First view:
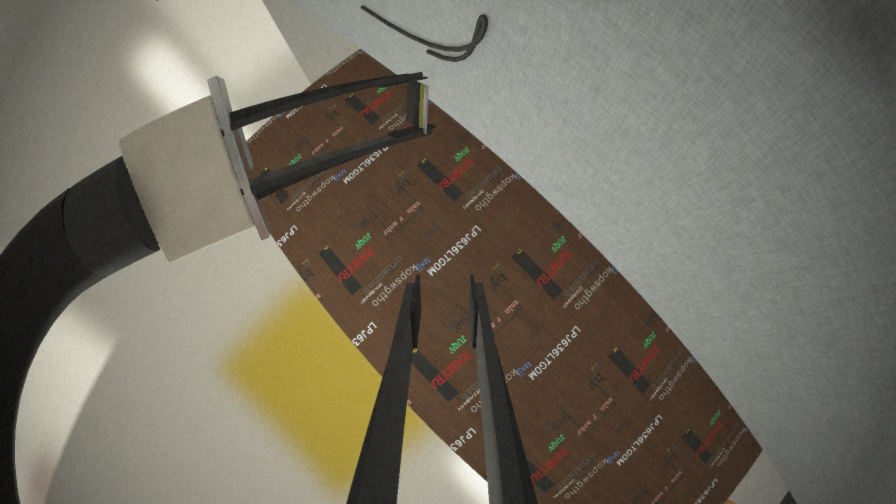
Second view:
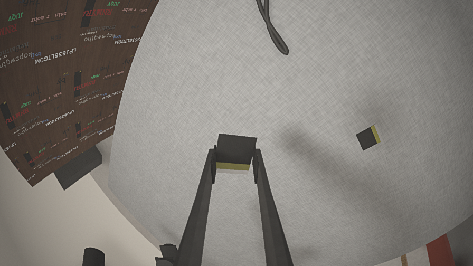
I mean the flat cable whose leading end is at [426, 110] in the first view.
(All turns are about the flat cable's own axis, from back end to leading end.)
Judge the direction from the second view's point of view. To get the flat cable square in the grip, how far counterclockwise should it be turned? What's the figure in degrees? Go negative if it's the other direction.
-9
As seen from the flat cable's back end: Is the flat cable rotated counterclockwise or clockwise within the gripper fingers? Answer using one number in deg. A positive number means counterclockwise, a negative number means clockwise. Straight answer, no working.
9
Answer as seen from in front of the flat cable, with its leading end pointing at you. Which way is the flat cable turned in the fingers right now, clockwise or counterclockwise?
Clockwise
